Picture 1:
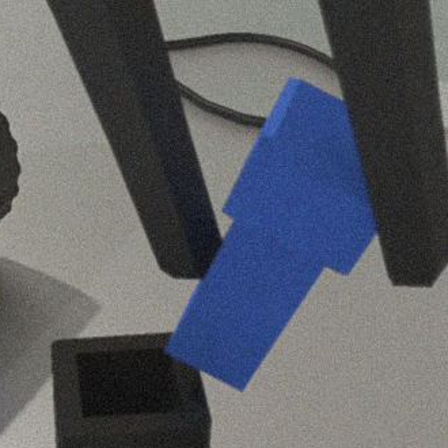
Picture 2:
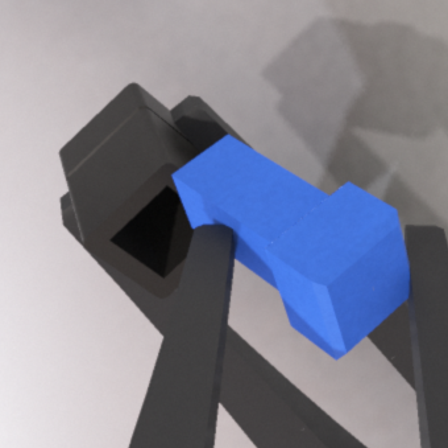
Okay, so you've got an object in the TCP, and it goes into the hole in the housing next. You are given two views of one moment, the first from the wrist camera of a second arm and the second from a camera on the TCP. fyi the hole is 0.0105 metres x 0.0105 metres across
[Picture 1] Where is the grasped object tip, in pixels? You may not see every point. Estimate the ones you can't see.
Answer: (214, 345)
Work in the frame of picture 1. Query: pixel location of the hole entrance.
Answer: (127, 381)
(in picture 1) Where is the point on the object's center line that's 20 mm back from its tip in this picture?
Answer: (291, 218)
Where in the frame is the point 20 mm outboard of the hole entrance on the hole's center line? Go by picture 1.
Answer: (128, 224)
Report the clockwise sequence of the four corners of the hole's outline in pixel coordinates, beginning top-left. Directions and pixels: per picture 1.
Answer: (75, 353), (170, 347), (183, 410), (82, 418)
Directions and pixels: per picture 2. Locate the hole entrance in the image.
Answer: (165, 232)
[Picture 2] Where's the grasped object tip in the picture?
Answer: (209, 180)
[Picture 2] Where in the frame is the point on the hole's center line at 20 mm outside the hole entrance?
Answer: (202, 328)
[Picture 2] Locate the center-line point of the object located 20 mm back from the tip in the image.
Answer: (309, 247)
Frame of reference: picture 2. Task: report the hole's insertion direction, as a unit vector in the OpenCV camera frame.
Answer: [-0.36, -0.42, 0.83]
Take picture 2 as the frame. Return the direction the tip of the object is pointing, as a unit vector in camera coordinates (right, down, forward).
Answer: [-0.67, -0.31, 0.67]
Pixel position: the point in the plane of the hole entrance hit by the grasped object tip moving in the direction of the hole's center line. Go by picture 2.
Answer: (205, 172)
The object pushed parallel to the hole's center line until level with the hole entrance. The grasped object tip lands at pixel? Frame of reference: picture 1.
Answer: (213, 359)
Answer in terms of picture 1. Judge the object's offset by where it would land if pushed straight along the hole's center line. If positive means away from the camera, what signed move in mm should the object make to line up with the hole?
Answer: -4.1 mm
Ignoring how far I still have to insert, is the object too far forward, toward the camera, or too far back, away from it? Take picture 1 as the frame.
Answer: It's too far back.
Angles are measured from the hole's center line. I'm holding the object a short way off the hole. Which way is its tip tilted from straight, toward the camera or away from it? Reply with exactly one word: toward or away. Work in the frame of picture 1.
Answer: away
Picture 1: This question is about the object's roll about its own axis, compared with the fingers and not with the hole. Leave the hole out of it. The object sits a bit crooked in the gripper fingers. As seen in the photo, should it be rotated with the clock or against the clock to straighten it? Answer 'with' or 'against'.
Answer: with
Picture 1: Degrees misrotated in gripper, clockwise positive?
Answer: -17°
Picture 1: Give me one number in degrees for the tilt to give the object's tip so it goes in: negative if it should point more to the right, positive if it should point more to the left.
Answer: -19°
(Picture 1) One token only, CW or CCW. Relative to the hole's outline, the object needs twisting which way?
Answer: CCW
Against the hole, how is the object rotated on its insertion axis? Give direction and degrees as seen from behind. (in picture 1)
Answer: Clockwise 25°
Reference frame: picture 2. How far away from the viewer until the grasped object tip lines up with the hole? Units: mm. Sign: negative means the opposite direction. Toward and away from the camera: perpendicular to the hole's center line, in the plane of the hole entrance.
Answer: 6.3
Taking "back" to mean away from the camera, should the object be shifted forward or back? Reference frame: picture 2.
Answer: back
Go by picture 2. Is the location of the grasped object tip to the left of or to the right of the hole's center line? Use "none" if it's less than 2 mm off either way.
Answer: Right
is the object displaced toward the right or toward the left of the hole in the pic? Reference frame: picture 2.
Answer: toward the right
